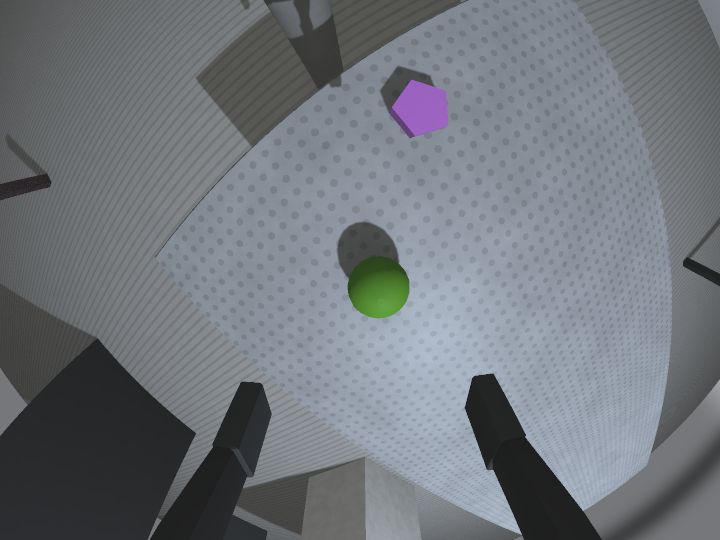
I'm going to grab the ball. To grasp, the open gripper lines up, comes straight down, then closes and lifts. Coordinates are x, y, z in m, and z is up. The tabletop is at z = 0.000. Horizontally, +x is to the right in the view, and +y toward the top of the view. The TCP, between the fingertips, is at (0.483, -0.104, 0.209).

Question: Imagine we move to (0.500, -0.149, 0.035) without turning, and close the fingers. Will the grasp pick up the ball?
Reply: Yes.

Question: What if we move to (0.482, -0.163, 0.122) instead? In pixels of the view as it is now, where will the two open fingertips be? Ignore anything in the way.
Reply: (310, 371) and (416, 367)

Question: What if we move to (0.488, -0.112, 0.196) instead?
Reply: (290, 392) and (468, 384)
